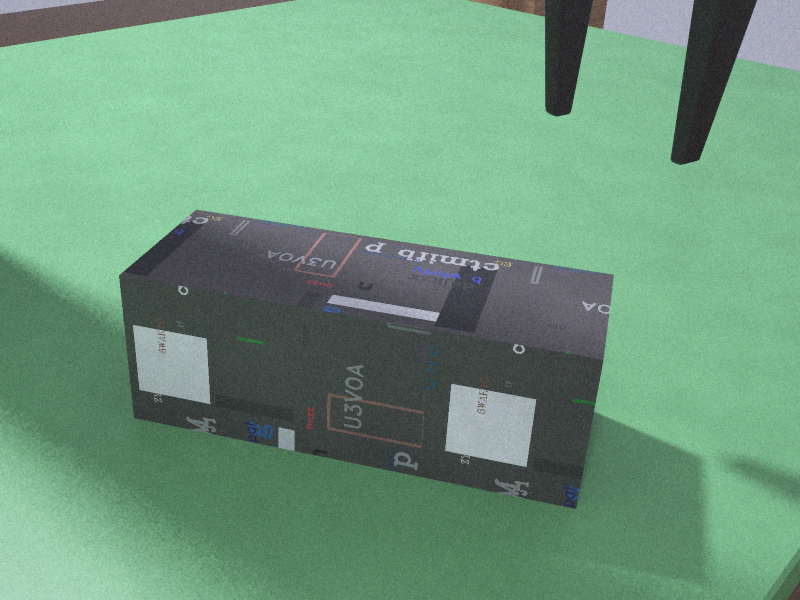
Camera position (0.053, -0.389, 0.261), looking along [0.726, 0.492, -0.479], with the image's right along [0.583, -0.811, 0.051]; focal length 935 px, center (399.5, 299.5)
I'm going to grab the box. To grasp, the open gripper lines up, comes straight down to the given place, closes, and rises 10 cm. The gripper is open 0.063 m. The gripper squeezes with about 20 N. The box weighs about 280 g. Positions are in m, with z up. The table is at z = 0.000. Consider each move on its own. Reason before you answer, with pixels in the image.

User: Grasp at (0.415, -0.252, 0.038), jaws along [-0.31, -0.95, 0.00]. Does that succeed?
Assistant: Open fingertips: (543, 314) and (642, 374)
Their height above the table: 0.038 m
Way in: clear.
The fingers overlap it by 0.036 m from their tips.
They meet a corner or a slope.
That's too steep for friction to hold.
Answer: No.

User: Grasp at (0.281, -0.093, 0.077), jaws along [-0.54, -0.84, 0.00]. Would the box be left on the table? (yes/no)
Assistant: Open fingertips: (118, 234) and (138, 298)
Their height above the table: 0.077 m
Way in: clear.
Between the pads: nothing. They close 0.003 m short of it.
Answer: yes
